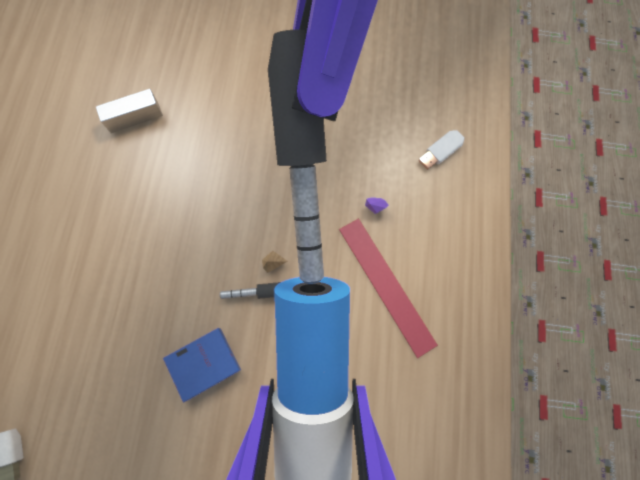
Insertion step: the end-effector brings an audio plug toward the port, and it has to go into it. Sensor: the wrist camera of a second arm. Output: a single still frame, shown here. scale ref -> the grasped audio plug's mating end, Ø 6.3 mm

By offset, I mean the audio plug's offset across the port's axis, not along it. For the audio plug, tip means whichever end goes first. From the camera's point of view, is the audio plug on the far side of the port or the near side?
The near side
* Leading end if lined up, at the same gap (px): [312, 278]
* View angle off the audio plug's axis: 69.0 degrees
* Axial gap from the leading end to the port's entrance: 2.9 mm
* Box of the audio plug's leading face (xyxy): [303, 277, 320, 283]
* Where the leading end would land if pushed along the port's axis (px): [312, 291]
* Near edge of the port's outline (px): [312, 293]
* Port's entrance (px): [312, 288]
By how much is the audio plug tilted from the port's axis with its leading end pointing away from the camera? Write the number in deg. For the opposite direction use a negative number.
+1.2
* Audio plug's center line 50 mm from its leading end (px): [294, 73]
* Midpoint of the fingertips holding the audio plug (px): [306, 116]
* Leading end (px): [312, 280]
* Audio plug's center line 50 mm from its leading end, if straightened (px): [311, 73]
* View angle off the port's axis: 69.1 degrees
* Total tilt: 4.6 degrees
